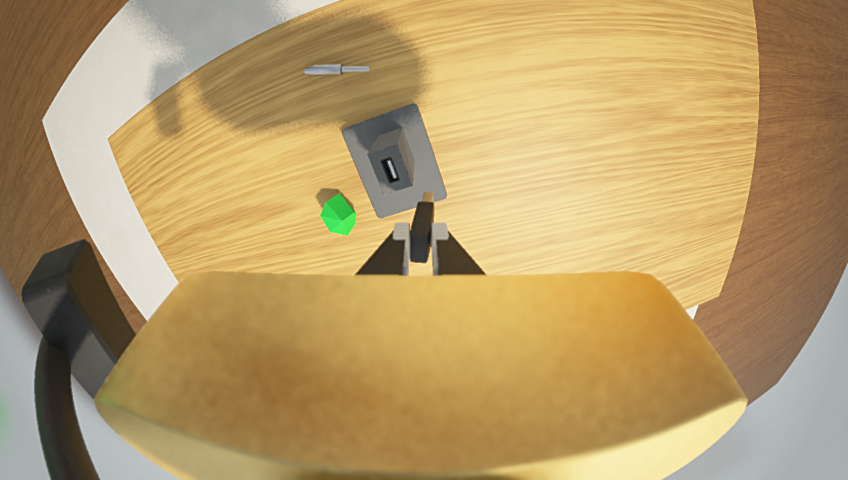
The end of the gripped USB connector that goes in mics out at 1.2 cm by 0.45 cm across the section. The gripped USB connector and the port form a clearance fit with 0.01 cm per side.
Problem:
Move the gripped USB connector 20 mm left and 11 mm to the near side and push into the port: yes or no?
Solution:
No. Tilt the gripped USB connector's rear end 6 degrees right and 4 degrees to the near side, pivoting on its leading end. Turn it 18 degrees counterclockwise, as seen from its rear end. Then make that move, and push it straight in.
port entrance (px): (390, 170)
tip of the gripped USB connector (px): (428, 203)
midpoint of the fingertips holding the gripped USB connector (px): (420, 233)
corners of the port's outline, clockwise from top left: (381, 161), (390, 158), (398, 179), (390, 182)
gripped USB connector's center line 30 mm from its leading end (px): (421, 236)
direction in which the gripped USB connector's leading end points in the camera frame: [0.12, -0.55, 0.82]
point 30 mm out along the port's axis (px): (383, 192)
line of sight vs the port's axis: 18 degrees
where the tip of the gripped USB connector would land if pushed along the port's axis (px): (428, 193)
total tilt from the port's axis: 8 degrees
